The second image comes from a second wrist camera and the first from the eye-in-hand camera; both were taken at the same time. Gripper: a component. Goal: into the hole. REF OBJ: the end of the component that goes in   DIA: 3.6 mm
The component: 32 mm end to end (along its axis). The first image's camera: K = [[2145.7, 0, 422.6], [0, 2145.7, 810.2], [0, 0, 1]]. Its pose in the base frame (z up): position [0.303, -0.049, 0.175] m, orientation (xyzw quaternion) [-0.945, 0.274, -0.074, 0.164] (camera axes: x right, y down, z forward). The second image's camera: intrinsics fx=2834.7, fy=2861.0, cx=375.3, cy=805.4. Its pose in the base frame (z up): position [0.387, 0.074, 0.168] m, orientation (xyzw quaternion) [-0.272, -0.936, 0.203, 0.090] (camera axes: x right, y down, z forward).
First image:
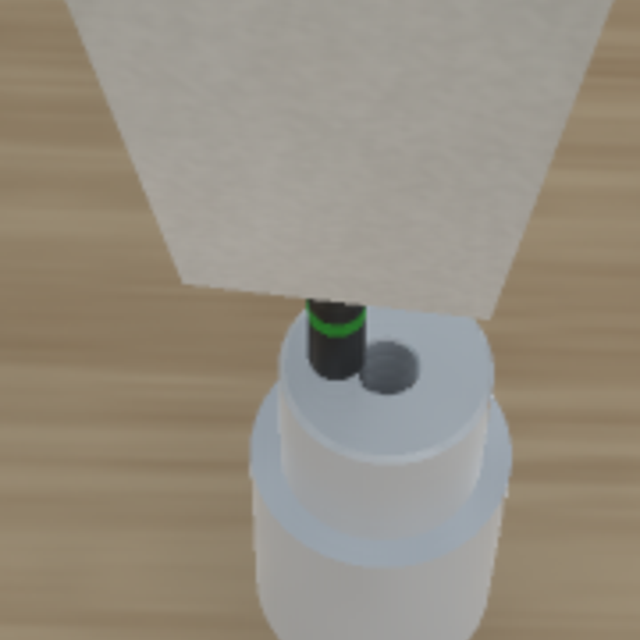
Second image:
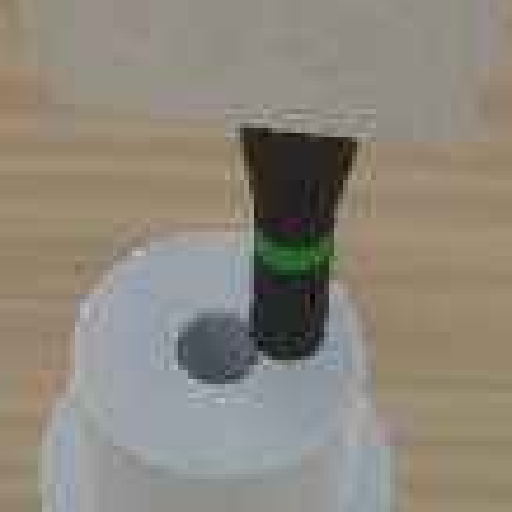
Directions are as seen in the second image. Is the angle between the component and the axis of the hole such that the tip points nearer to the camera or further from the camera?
Nearer

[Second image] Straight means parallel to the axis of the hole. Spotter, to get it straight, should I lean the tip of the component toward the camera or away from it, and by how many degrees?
Away from the camera, 6.0°
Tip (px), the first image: [336, 356]
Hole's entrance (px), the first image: [386, 366]
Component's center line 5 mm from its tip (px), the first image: [336, 318]
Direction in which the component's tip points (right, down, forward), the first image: [-0.04, 0.25, 0.97]
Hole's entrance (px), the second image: [218, 347]
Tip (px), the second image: [287, 333]
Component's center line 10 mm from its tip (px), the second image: [297, 178]
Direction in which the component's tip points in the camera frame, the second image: [-0.07, 0.52, 0.85]
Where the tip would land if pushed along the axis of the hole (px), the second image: [286, 347]
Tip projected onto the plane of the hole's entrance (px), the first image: [336, 366]

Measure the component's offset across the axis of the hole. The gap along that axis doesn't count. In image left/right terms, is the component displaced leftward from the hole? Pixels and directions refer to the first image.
Yes

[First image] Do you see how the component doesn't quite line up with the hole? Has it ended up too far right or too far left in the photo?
It's ended up too far left.
